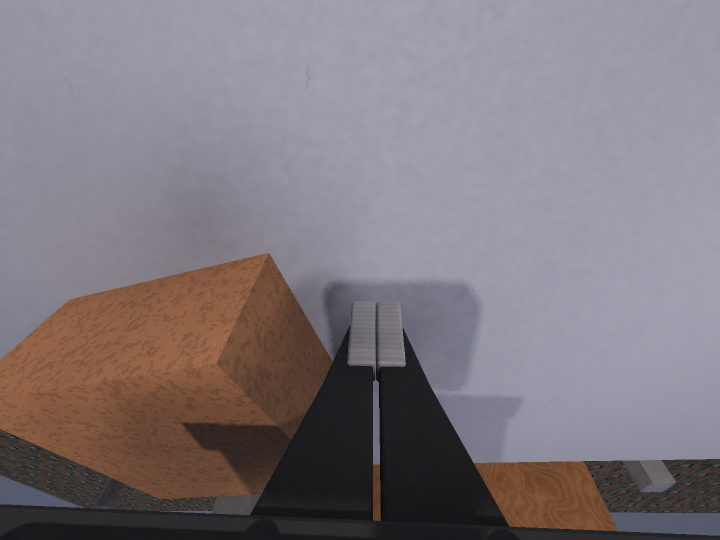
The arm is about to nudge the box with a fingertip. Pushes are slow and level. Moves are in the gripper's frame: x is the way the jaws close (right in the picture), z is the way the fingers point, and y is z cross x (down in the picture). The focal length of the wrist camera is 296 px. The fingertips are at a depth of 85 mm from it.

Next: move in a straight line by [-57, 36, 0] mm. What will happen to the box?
It slides, and turns counterclockwise by about 10° (seen from above).
